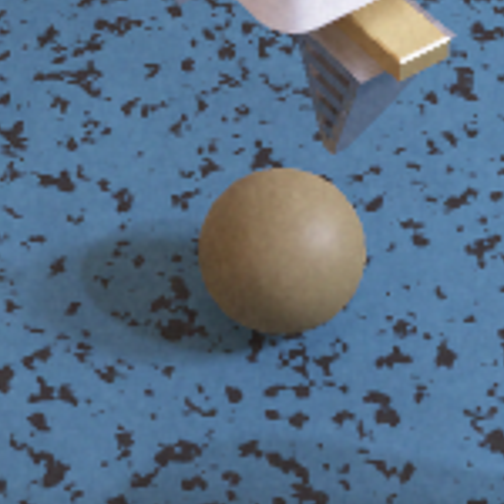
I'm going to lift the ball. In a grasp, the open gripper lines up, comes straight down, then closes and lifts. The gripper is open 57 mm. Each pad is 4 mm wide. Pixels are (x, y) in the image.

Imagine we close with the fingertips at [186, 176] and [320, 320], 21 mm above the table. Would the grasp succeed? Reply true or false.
true
